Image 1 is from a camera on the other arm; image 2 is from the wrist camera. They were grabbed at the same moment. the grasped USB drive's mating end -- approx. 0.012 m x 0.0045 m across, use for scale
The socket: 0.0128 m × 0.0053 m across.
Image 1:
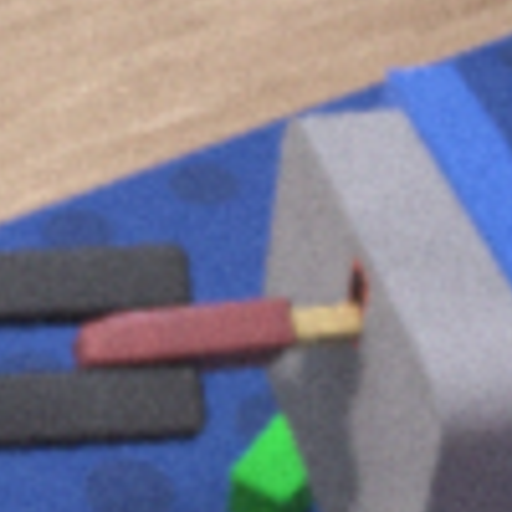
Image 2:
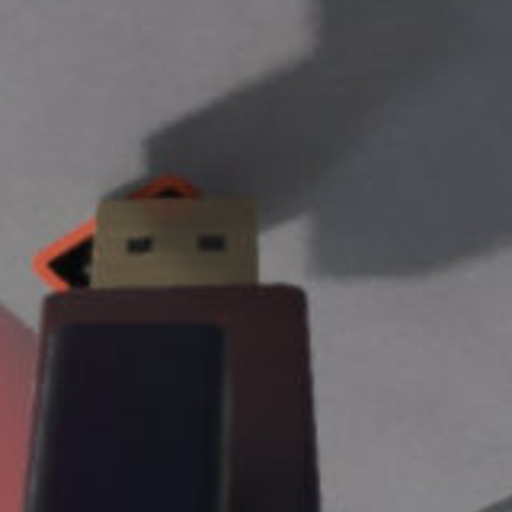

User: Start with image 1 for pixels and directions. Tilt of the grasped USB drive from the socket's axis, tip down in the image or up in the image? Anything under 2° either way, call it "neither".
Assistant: neither

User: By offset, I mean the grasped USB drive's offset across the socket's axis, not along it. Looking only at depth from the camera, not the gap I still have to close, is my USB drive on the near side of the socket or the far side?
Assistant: It's on the far side.

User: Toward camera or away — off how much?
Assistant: 3 mm away from the camera.

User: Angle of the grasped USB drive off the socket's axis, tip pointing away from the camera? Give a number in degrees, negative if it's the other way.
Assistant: 1

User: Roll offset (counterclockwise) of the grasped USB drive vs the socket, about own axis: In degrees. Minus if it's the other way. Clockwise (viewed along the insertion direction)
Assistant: -35

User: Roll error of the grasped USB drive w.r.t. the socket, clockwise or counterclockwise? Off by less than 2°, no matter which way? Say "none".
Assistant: clockwise

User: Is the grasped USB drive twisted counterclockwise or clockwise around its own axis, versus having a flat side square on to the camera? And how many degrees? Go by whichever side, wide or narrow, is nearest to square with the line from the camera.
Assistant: Can't tell exactly from this view: somewhere between 18° clockwise and 16° counterclockwise. I'd look again from closer, or from another side.
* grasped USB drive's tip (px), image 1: (350, 325)
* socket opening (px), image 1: (355, 304)
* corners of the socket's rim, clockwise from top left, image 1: (356, 264), (366, 284), (355, 344), (345, 323)
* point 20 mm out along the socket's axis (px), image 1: (236, 315)
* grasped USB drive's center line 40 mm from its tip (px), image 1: (113, 349)
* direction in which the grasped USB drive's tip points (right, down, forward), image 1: [0.99, -0.09, 0.09]
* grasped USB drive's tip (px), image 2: (178, 219)
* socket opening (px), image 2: (128, 245)
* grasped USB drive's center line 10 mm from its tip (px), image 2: (177, 307)
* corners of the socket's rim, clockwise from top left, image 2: (42, 263), (172, 183), (215, 226), (87, 303)
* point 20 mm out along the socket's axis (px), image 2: (123, 433)
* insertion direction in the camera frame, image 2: [-0.06, -0.71, 0.71]
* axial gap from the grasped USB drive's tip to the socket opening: 0 mm
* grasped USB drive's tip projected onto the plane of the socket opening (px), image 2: (178, 217)
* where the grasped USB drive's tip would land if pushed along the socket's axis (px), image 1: (351, 325)

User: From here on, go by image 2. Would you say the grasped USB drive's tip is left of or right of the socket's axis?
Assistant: right

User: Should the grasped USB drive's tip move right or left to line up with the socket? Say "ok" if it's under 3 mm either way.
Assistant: left
